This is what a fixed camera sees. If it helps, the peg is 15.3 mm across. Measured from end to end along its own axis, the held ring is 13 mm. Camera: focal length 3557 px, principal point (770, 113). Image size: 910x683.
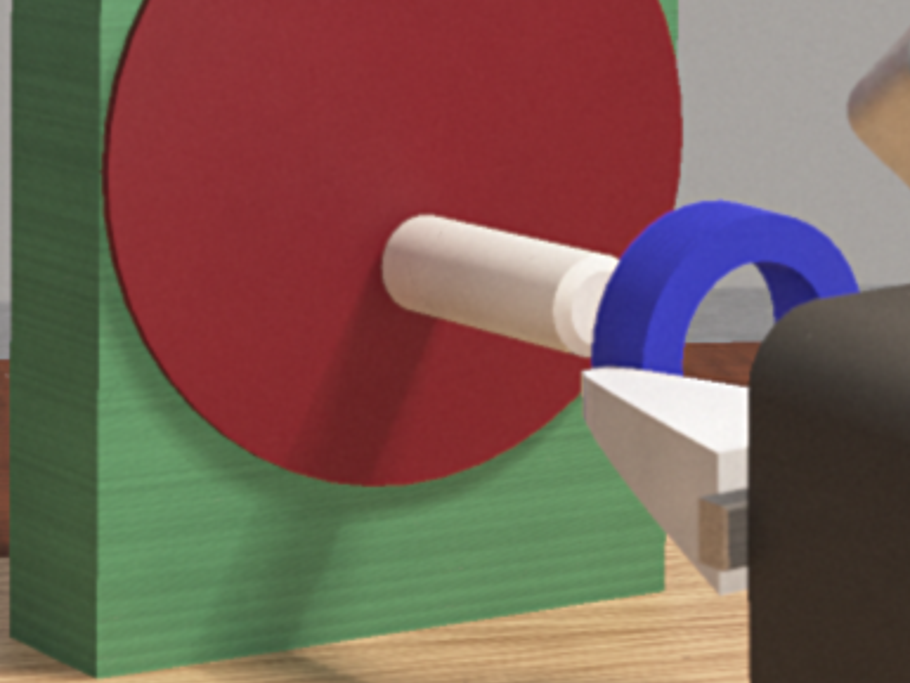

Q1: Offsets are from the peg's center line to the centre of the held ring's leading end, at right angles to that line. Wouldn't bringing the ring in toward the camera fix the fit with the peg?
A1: Yes
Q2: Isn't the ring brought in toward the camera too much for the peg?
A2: No
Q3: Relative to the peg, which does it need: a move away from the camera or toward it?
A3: toward
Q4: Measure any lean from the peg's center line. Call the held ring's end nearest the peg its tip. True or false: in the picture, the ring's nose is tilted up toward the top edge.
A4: True
